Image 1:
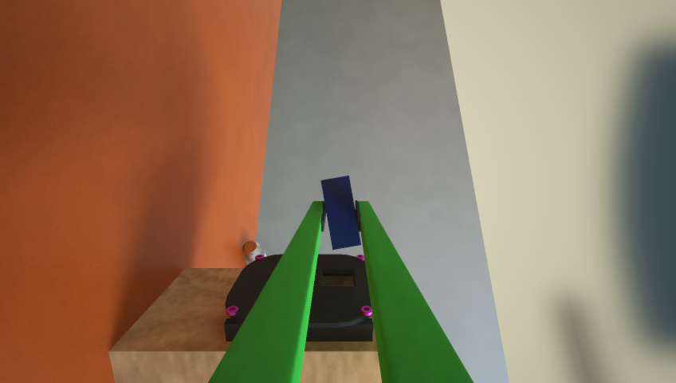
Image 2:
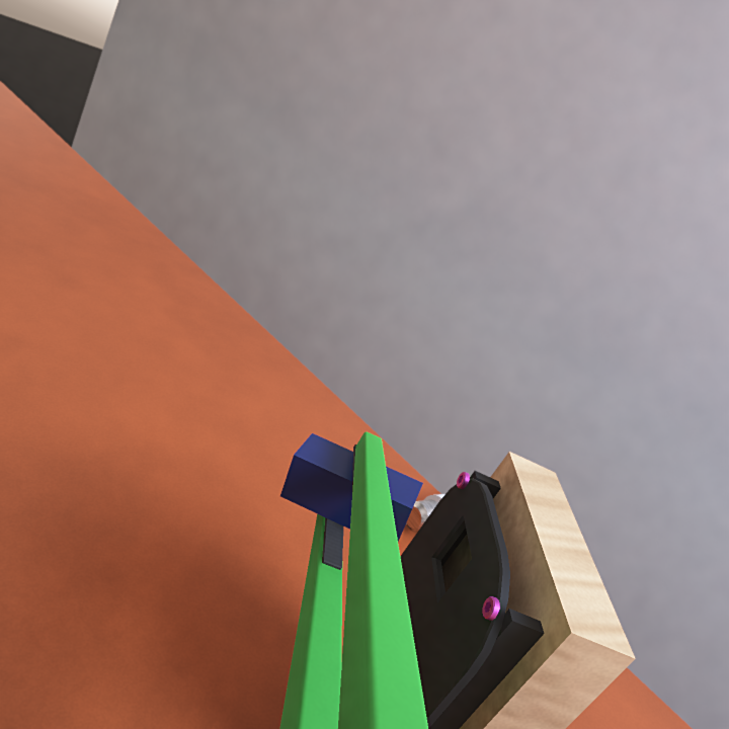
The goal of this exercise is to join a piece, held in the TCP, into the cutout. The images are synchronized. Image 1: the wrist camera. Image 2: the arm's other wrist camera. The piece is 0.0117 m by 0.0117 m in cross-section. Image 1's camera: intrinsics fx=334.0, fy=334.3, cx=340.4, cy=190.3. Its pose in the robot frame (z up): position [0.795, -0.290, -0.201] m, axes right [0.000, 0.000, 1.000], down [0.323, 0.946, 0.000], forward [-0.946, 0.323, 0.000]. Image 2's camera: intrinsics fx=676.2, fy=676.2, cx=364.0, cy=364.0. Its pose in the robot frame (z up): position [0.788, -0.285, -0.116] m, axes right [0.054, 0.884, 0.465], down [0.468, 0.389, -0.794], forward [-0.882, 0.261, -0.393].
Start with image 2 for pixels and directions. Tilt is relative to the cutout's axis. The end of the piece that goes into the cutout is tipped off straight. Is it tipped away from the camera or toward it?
toward
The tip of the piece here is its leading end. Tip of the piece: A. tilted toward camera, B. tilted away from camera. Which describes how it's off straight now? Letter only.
A
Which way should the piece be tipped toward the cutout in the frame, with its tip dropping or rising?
rising
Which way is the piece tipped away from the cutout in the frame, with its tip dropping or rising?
dropping
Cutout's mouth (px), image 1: [337, 276]
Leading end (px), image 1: [347, 245]
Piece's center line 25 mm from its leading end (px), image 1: [336, 187]
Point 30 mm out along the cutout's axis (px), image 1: [337, 209]
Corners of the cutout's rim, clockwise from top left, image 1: [322, 269], [352, 269], [353, 285], [320, 285]
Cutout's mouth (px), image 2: [450, 557]
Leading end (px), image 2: [409, 515]
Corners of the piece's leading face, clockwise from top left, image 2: [423, 483], [412, 508], [394, 550], [406, 522]
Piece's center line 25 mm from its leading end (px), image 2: [310, 470]
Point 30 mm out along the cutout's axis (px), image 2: [333, 509]
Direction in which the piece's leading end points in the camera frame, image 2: [0.91, 0.39, -0.15]
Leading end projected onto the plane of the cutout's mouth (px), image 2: [458, 536]
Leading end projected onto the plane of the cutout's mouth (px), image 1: [346, 273]
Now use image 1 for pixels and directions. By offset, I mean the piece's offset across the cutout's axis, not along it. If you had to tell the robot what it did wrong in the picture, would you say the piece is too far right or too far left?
I'd say it's too far right.
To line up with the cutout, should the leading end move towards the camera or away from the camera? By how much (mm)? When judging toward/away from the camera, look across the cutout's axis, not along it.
Towards, 3 mm
